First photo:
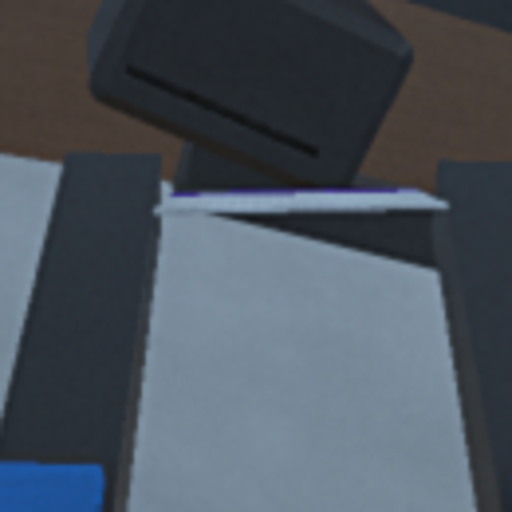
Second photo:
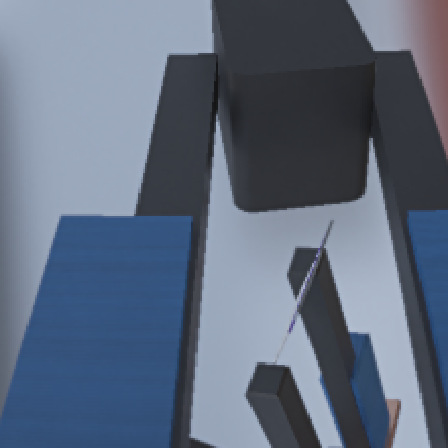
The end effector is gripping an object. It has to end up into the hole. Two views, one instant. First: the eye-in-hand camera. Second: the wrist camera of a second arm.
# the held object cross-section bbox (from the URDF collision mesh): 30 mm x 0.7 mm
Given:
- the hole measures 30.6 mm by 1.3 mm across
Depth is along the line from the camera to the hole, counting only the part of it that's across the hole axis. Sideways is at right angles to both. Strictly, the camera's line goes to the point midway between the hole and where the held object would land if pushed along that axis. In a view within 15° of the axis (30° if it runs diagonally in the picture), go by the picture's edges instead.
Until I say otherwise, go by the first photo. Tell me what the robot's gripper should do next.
Swing the object's rear end 16° away from the camera, pivoting on its leading end. Turn it 26° clockwise, as seen from its rear end. Move the object 4 mm left and 5 mm towards the camera. Then push it straight in.
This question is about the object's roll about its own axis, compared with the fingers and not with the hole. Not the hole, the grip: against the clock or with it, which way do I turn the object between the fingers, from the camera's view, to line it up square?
with
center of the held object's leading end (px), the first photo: [292, 192]
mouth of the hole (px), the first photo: [223, 112]
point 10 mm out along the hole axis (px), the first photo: [230, 130]
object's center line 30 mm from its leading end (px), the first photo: [298, 204]
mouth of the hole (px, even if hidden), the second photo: [315, 146]
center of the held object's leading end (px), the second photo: [316, 264]
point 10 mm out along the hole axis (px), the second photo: [314, 180]
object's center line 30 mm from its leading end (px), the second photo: [289, 324]
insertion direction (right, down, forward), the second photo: [-0.01, -0.84, -0.54]
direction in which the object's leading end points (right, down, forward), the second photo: [0.20, -0.72, -0.67]
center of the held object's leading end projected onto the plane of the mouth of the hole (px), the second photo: [320, 163]
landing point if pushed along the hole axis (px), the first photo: [264, 129]
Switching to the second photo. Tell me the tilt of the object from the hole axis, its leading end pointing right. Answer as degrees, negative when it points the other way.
+13
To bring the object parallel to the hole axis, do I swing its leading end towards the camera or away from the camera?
away
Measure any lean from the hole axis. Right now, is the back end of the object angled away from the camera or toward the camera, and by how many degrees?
Away from the camera, 10 degrees
